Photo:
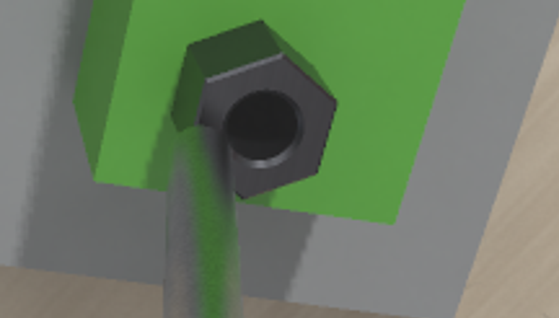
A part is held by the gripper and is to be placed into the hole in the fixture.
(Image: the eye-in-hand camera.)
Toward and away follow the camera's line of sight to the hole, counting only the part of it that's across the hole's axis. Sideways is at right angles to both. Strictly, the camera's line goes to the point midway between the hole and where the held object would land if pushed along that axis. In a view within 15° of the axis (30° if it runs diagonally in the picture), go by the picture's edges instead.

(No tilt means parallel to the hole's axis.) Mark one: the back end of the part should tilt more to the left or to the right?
right
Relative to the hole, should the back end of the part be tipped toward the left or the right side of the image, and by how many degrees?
Toward the right side, 7.2 degrees
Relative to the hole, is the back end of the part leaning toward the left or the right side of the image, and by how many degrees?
Toward the left side, 7.2 degrees
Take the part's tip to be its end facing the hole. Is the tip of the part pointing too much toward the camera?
No
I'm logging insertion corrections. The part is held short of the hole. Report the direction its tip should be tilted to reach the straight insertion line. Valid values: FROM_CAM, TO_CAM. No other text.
TO_CAM
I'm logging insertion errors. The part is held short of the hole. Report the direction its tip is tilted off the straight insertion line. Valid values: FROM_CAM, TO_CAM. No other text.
FROM_CAM
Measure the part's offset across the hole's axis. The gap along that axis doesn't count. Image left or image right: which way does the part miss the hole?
Image left
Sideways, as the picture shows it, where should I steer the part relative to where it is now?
Further right
